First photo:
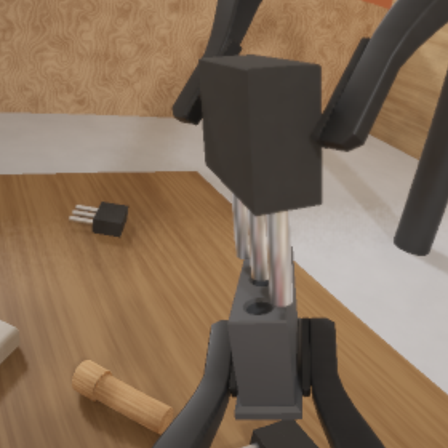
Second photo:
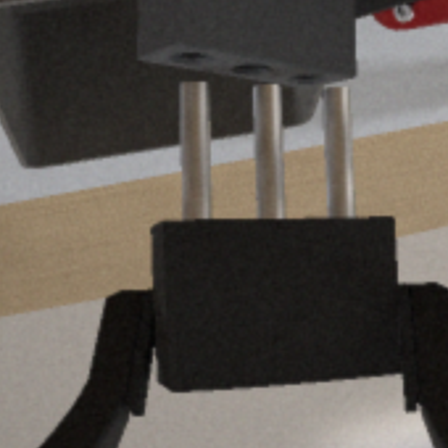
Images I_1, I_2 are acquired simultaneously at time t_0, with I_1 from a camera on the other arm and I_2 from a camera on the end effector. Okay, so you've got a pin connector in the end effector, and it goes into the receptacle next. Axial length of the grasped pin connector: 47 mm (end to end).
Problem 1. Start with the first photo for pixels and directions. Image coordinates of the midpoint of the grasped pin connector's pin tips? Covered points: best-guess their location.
(261, 275)

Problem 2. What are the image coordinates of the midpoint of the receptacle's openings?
(264, 278)

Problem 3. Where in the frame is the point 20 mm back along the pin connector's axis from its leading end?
(256, 191)

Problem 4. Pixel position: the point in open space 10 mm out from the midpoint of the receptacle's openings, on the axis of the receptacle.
(260, 239)

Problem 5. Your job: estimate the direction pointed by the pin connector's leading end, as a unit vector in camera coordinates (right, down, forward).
[0.00, 0.93, 0.36]

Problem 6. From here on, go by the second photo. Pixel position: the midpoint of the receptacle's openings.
(252, 69)

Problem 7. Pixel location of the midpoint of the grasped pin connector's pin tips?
(267, 87)

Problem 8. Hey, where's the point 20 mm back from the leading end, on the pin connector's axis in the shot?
(271, 209)

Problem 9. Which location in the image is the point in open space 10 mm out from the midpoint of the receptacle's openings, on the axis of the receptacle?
(253, 130)

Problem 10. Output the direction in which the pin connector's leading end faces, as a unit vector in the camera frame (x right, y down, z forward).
[-0.06, -0.98, 0.19]

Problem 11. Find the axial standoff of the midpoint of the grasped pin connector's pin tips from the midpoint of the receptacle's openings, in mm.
2.5

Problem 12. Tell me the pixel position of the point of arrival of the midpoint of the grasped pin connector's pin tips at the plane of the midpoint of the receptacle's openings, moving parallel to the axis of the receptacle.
(266, 72)

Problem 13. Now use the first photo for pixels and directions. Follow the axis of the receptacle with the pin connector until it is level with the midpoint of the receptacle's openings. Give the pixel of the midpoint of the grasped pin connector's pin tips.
(262, 285)

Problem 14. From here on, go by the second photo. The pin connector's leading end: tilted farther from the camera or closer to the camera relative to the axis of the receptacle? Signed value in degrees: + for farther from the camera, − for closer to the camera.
+1

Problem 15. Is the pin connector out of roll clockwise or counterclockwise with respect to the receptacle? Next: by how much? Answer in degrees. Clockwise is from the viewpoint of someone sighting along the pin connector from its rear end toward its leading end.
25° counterclockwise

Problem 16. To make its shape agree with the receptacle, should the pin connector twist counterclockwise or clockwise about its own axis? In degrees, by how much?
25° clockwise

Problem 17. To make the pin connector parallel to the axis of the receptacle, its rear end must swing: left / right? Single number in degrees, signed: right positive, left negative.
-1

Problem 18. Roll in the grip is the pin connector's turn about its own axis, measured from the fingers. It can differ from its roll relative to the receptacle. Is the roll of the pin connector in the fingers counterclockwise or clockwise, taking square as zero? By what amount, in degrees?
22° clockwise

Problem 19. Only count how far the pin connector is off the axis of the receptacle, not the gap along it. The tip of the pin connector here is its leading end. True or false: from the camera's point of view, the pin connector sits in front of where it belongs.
False

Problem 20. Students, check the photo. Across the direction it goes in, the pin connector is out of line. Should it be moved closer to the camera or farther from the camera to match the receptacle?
Closer

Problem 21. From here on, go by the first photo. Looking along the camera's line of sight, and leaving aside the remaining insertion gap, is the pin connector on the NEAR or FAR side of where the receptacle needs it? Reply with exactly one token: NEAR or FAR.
NEAR
